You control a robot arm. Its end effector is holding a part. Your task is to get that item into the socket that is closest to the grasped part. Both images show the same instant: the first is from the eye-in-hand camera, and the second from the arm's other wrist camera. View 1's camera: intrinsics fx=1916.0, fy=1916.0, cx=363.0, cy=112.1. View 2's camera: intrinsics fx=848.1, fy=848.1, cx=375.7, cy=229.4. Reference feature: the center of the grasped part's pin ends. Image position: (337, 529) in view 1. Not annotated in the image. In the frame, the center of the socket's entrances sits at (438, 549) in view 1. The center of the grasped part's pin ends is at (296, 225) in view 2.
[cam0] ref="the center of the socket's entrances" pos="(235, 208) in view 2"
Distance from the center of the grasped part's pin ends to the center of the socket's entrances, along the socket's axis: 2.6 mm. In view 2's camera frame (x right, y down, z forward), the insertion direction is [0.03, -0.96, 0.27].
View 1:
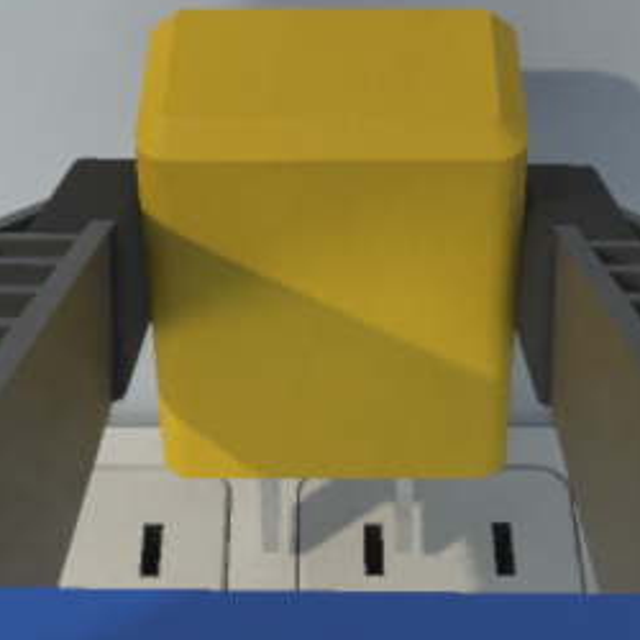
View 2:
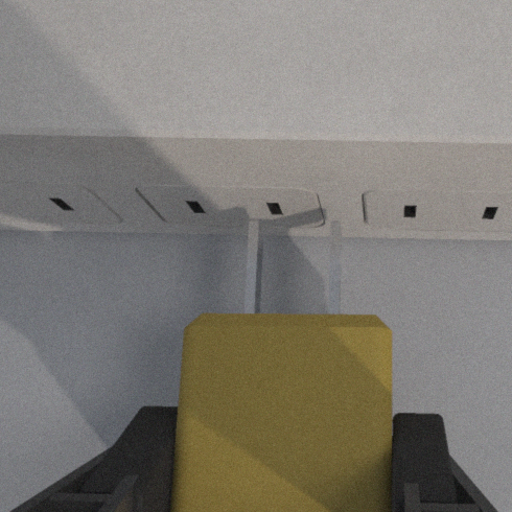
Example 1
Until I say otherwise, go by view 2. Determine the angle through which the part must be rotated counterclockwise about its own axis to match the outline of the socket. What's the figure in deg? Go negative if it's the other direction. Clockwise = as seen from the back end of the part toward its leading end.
1

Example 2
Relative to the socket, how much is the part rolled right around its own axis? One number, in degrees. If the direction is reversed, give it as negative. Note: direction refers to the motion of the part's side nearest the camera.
1

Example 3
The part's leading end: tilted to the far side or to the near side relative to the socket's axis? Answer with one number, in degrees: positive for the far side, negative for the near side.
2

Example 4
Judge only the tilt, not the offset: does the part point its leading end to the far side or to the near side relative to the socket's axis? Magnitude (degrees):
Far side, 2°

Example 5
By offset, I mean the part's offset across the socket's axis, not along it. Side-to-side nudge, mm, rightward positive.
-9.9 mm

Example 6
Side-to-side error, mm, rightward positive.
9.9 mm

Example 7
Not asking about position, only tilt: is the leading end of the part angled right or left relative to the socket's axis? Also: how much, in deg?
Left, 1°

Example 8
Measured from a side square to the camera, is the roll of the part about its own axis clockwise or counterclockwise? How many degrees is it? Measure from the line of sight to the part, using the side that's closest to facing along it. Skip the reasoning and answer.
Counterclockwise, 6°

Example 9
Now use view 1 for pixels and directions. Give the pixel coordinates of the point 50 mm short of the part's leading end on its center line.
(332, 122)

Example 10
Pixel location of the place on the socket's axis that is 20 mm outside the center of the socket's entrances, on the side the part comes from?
(447, 402)

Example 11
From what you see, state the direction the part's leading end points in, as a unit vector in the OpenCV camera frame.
[0.00, 0.79, 0.61]

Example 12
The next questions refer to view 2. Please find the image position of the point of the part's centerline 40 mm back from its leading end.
(286, 487)

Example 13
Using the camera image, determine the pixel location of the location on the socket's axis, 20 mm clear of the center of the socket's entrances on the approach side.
(226, 332)

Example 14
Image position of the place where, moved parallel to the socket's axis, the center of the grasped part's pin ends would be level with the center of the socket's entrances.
(297, 209)

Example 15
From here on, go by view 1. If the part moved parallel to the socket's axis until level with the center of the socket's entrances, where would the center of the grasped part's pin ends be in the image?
(336, 547)

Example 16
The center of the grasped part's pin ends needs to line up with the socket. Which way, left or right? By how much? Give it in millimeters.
Right, 9.9 mm
